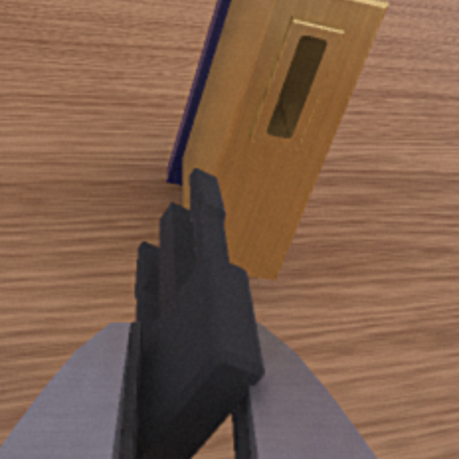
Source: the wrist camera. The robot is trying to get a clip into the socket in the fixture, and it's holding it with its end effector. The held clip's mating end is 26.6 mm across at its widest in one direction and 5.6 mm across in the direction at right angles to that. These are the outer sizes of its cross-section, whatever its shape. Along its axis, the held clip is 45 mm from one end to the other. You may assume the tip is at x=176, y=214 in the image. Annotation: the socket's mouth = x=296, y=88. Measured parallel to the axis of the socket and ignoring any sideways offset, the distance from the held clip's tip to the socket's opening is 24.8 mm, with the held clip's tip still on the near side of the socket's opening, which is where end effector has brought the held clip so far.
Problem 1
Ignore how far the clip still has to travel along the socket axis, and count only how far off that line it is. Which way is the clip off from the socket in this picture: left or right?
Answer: left
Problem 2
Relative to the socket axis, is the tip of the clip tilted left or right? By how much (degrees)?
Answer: 2.2 degrees left
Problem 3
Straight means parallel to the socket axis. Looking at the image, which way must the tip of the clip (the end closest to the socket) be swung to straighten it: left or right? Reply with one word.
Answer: right
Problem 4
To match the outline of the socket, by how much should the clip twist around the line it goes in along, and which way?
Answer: Anticlockwise, 16.4°.
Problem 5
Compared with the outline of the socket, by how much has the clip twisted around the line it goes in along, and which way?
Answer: Clockwise, 16.4°.
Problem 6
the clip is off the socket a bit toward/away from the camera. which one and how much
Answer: away, 10.7 mm
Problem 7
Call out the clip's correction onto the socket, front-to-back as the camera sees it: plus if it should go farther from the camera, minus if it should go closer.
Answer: -10.7 mm
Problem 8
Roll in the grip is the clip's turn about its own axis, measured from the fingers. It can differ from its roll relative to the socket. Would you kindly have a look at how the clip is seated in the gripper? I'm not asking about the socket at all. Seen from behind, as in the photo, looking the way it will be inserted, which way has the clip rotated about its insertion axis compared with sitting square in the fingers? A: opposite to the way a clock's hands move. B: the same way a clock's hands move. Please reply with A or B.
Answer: B
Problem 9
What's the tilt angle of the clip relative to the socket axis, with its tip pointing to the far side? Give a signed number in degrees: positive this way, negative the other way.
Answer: 0.0
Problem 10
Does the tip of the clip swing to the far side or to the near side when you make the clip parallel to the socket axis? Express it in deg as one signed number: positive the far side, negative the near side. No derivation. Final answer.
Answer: 0.0
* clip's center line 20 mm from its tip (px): x=180, y=291
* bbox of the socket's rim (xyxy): [265, 34, 328, 139]
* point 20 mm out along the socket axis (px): x=312, y=138
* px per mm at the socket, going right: 4.3
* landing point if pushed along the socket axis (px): x=177, y=144
